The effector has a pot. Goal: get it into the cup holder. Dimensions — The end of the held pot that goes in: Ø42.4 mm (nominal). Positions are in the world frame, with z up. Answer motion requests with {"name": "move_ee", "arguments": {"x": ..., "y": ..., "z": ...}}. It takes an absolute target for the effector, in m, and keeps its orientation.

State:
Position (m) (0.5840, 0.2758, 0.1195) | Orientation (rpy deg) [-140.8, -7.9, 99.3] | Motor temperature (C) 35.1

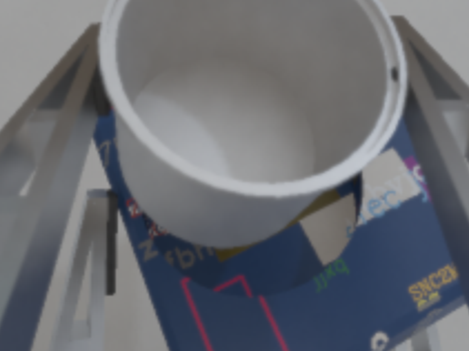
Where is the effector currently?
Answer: (0.5840, 0.2758, 0.1195)
